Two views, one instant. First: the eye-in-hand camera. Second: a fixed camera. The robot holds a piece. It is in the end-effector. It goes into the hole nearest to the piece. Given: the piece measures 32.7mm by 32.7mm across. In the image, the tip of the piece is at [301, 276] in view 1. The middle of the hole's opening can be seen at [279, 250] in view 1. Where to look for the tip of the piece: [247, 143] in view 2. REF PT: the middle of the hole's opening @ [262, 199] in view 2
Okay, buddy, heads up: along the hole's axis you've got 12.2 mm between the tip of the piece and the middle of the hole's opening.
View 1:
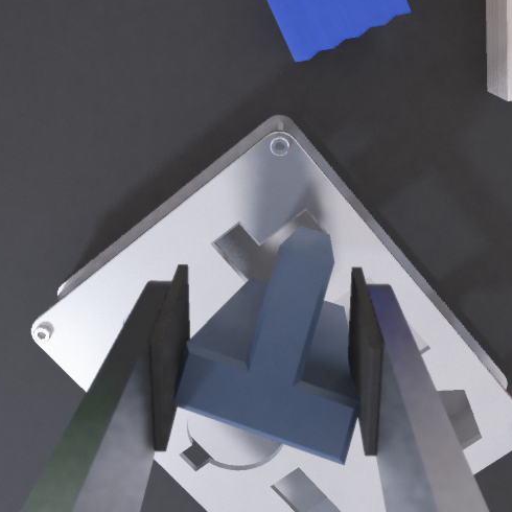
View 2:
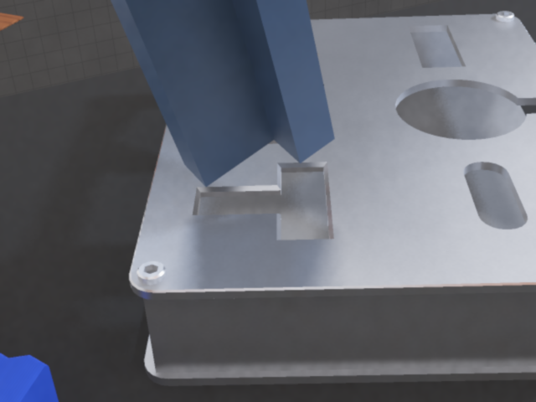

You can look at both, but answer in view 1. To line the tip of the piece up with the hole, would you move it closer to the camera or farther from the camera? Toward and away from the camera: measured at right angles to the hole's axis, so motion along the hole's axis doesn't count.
closer
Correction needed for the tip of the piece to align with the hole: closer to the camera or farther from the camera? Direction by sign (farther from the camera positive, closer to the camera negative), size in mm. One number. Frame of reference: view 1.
-4.3
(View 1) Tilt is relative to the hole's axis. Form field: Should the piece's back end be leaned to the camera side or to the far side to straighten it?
The back end should be leaned 20.1° to the far side.
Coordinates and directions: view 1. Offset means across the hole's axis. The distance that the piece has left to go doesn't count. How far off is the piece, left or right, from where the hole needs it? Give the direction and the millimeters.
7.6 mm right
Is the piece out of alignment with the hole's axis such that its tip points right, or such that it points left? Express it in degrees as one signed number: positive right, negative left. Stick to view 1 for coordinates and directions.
3.4
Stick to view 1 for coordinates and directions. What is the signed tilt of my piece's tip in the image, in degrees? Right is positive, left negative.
3.4°
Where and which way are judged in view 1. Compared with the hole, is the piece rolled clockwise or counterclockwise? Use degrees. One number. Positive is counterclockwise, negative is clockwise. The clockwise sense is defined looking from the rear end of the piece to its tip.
34.8
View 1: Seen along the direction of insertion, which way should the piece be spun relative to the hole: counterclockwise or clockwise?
It should be spun clockwise.
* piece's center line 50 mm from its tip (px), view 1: [294, 299]
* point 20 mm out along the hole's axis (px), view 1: [279, 276]
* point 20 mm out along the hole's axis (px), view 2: [258, 132]
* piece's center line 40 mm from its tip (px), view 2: [207, 25]
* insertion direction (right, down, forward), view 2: [0.04, 0.82, 0.56]
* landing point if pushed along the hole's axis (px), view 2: [249, 182]
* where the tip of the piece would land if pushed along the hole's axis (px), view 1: [300, 260]
